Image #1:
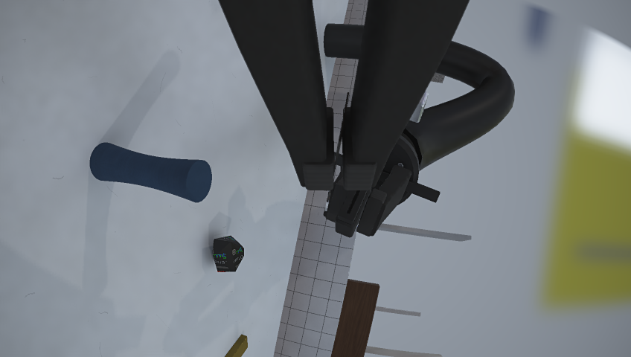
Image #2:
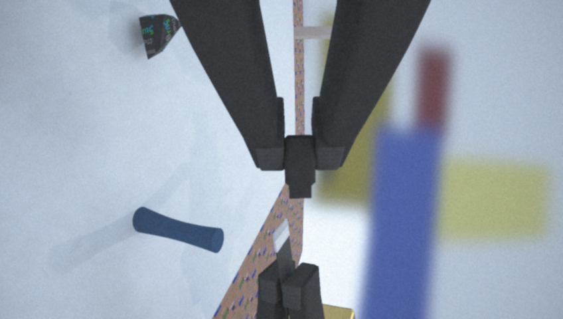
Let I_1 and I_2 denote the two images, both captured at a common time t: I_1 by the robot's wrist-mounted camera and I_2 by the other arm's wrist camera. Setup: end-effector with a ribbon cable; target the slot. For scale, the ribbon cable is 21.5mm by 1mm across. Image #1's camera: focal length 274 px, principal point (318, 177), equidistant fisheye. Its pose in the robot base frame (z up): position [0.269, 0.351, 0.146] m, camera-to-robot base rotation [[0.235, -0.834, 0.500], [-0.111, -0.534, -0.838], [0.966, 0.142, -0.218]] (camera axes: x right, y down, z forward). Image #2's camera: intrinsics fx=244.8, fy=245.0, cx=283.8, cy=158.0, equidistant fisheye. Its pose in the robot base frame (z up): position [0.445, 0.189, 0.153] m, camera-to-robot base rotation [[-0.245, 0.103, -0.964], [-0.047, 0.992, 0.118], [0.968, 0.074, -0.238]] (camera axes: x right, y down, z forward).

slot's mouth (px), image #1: (355, 196)
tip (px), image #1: (329, 190)
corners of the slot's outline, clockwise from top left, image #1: (361, 180), (364, 181), (349, 213), (346, 212)
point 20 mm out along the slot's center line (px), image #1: (358, 178)
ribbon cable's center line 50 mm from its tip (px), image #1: (343, 121)
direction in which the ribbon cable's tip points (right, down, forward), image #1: [-0.05, 0.48, 0.87]
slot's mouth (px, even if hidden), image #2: (299, 189)
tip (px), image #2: (280, 225)
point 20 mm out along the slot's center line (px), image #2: (300, 231)
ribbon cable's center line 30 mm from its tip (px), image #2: (287, 274)
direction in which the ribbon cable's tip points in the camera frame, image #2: [-0.13, -0.99, -0.09]
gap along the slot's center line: 22.2 mm
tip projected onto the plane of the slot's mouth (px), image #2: (279, 183)
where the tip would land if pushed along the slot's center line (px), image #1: (329, 209)
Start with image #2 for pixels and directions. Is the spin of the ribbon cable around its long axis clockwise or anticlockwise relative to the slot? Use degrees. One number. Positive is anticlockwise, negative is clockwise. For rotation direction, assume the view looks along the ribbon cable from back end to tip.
+15.3
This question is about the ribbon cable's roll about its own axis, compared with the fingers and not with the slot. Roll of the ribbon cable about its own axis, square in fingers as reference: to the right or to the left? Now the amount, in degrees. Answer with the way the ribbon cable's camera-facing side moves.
right, 9.0°
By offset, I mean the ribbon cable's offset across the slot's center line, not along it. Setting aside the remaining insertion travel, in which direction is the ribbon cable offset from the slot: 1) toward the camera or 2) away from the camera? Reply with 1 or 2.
2
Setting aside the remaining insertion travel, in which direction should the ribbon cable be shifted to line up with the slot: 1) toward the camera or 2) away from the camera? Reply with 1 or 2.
1
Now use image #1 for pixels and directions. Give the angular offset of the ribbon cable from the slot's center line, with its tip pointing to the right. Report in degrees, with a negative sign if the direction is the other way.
-5.6
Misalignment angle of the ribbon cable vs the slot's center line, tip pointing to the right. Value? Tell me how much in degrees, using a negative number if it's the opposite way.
-5.6
